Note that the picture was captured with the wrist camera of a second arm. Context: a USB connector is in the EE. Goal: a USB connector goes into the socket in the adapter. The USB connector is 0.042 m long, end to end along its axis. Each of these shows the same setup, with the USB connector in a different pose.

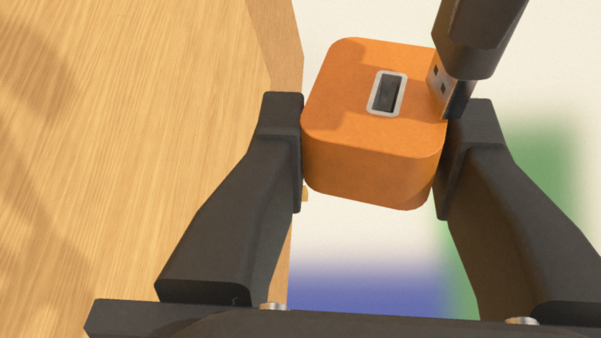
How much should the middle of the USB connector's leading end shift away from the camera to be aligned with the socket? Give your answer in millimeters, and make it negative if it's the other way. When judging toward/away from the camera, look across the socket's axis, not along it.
1.2
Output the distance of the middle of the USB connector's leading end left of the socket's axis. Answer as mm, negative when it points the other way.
-11.6
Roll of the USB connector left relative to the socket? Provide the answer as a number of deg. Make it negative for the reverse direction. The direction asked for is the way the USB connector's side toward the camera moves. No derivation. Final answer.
-23
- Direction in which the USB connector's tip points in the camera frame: [-0.06, 0.60, 0.80]
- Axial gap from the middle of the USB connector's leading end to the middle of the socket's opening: 1.6 mm

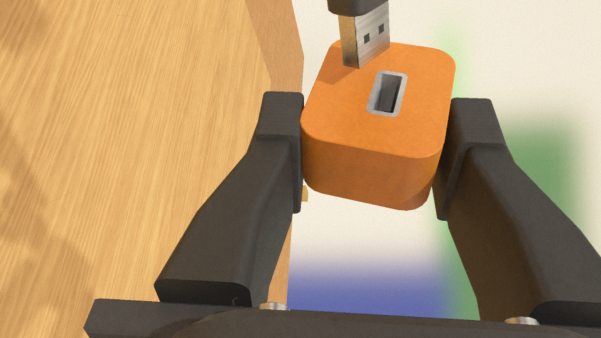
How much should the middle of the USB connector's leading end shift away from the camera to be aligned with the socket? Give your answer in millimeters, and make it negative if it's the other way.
-5.9
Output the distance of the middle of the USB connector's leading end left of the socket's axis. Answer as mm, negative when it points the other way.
5.2
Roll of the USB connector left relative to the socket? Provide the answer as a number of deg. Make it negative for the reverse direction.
24
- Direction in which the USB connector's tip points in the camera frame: [0.15, 0.78, 0.61]
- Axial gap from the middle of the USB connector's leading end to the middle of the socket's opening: 4.7 mm

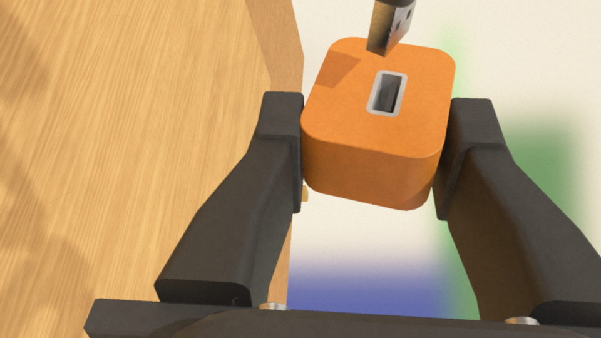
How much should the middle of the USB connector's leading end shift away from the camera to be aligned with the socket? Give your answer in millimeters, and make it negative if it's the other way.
-4.2
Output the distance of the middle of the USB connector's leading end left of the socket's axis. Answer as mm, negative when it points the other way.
1.3
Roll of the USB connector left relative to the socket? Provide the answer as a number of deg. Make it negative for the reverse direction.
16
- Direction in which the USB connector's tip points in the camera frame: [-0.06, 0.64, 0.76]
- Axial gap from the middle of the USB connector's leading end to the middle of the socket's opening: 10.6 mm

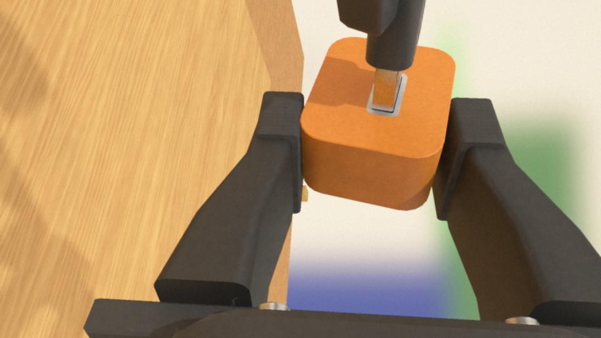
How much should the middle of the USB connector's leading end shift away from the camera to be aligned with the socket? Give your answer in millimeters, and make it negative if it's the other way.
0.0
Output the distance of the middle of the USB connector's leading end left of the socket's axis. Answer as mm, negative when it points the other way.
0.1
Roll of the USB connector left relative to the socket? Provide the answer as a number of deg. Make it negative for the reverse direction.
0
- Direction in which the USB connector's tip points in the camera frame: [0.04, 0.63, 0.78]
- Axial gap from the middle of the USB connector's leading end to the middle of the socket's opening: 0.2 mm

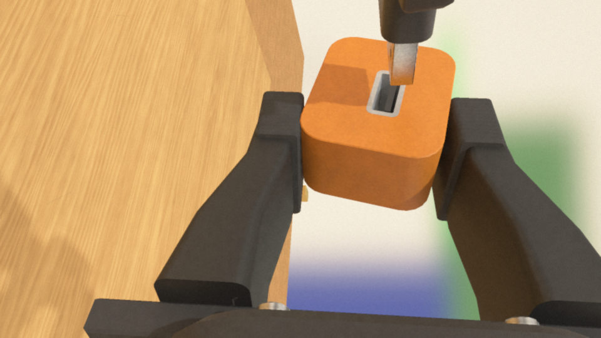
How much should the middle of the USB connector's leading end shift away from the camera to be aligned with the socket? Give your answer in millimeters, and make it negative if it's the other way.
0.2
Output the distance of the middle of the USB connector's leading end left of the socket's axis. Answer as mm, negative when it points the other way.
-1.7
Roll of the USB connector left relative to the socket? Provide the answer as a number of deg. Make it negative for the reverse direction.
-14
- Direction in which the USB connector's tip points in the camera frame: [0.09, 0.56, 0.82]
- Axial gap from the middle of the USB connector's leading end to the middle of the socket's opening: 8.1 mm

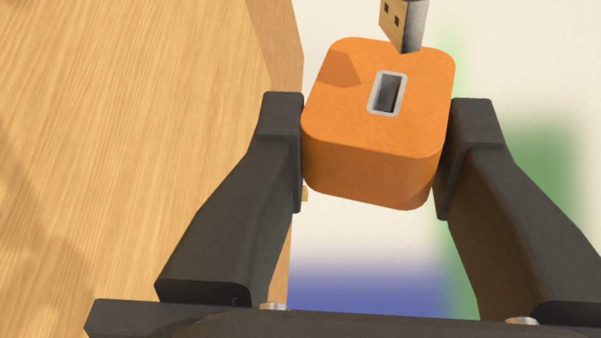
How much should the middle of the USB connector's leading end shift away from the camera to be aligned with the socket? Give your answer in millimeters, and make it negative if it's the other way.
-4.4
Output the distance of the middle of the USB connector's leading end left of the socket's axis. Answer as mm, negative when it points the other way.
-0.8
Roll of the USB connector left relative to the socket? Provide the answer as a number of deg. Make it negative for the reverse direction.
-32
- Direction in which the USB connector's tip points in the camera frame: [0.02, 0.68, 0.74]
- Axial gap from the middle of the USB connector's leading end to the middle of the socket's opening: 11.3 mm

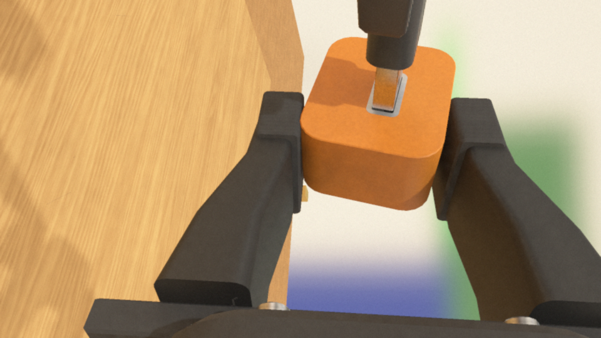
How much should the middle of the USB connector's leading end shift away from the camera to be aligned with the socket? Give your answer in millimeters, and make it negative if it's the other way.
0.0
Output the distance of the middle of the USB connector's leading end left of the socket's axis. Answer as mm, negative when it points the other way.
0.0
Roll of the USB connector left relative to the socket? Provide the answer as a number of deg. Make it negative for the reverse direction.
0
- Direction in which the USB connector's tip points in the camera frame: [0.04, 0.63, 0.78]
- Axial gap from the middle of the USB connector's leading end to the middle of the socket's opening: 0.4 mm

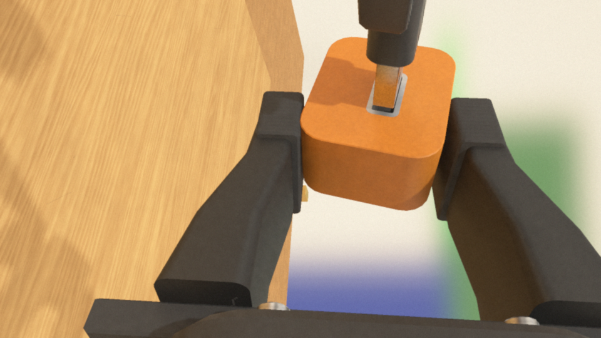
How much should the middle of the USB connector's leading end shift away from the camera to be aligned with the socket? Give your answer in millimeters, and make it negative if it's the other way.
0.0
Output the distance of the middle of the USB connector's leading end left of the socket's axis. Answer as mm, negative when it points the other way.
0.0
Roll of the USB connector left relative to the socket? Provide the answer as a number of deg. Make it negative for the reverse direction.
0
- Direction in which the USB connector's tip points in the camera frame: [0.04, 0.63, 0.78]
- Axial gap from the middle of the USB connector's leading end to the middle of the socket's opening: 1.1 mm
